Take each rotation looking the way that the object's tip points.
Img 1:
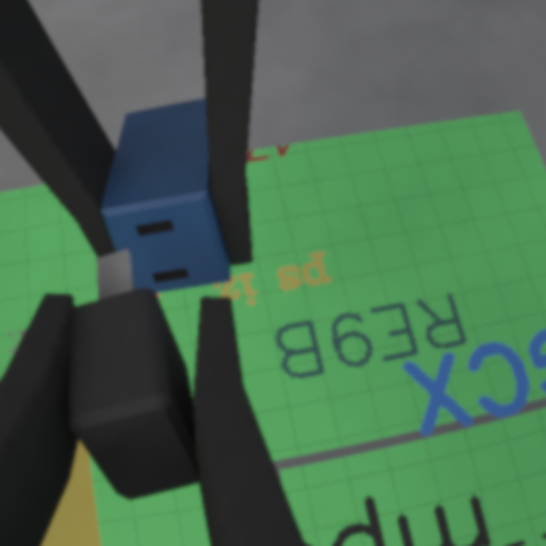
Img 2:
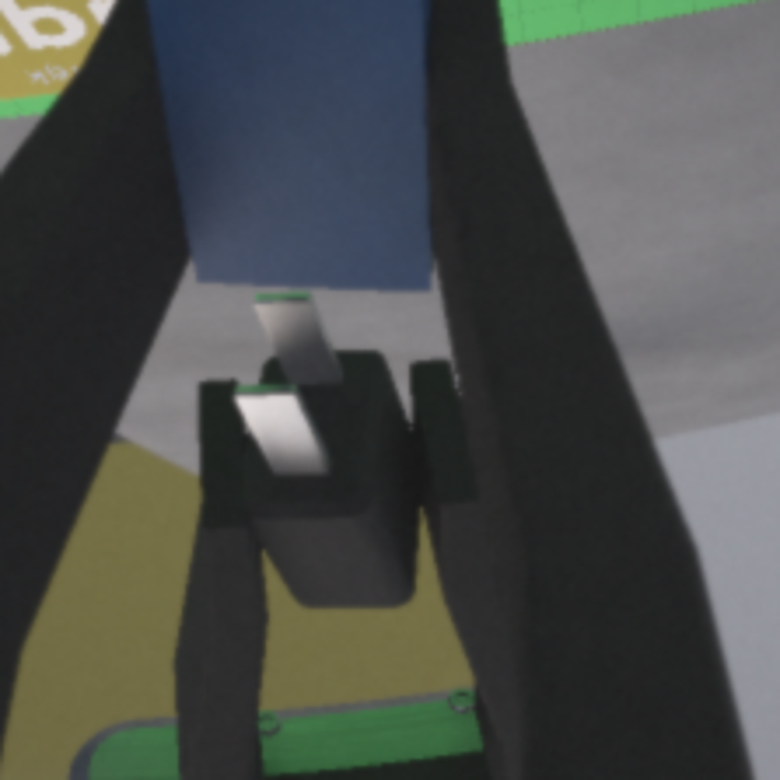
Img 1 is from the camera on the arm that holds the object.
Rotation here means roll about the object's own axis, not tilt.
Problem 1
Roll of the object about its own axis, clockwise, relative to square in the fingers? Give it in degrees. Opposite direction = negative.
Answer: -13
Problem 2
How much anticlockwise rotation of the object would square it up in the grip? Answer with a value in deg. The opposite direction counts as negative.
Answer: -13
